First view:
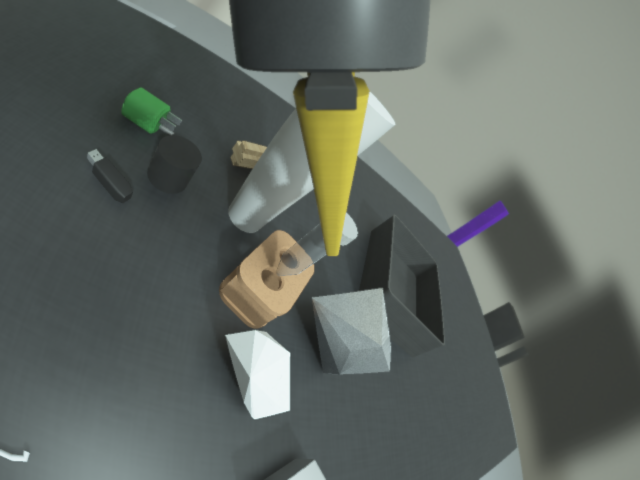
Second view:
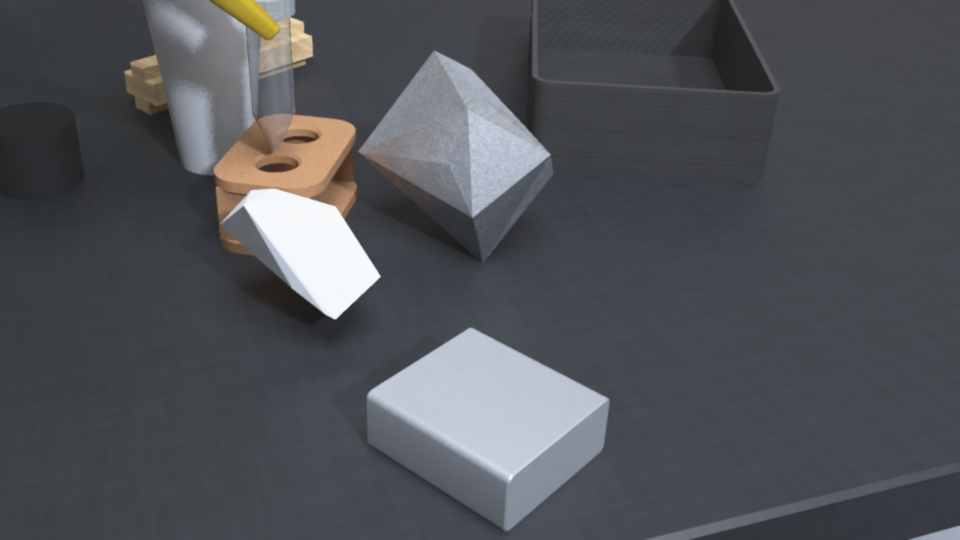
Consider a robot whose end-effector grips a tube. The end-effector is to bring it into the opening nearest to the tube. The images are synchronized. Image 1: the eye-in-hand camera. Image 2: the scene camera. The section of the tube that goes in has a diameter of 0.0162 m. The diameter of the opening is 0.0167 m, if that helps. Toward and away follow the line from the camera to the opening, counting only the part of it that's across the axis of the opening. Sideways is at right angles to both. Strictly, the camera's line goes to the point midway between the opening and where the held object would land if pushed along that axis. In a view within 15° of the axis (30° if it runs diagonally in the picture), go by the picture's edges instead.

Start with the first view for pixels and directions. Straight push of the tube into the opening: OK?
Yes. It's lined up and straight, so push it straight in.
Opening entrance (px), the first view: (272, 277)
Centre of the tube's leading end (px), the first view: (278, 273)
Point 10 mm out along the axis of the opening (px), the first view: (281, 271)
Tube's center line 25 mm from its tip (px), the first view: (302, 255)
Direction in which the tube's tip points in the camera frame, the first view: [-0.67, 0.50, 0.54]
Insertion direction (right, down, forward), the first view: [-0.67, 0.51, 0.54]
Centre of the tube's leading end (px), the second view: (275, 146)
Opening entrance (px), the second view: (277, 161)
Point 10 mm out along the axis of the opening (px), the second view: (275, 138)
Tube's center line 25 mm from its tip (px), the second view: (271, 86)
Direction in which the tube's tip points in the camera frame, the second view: [-0.04, 0.85, 0.52]
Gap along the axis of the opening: 7 mm
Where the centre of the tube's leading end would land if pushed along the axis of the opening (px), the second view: (276, 162)
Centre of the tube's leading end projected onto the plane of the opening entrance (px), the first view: (272, 277)

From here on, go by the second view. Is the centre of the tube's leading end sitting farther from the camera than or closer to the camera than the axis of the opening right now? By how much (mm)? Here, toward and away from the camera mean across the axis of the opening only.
0 mm
